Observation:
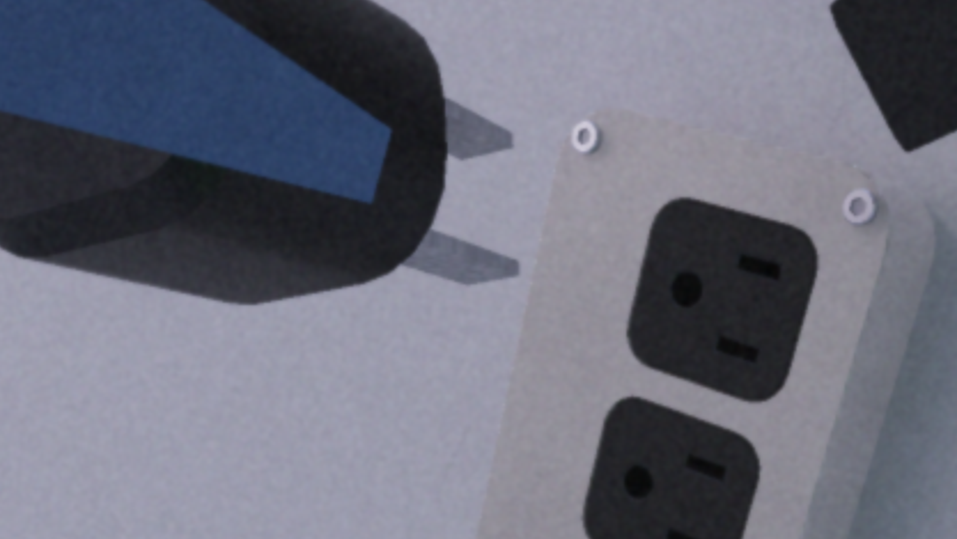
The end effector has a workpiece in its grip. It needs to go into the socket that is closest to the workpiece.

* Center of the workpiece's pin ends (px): (450, 219)
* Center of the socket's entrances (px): (718, 299)
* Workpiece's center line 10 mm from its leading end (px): (384, 194)
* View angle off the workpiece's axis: 40°
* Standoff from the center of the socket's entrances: 65.2 mm
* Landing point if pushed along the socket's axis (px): (735, 266)
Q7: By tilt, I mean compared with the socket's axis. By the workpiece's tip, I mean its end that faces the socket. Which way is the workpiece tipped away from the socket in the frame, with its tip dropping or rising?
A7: dropping
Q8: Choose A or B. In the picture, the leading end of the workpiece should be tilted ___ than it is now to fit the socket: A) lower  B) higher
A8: B
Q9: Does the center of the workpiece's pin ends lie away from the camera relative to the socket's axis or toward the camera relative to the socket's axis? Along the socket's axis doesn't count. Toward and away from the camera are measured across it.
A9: Toward
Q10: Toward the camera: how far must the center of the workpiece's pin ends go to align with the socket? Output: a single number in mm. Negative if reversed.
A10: -2.2
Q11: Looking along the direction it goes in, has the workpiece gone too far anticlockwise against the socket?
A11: Yes
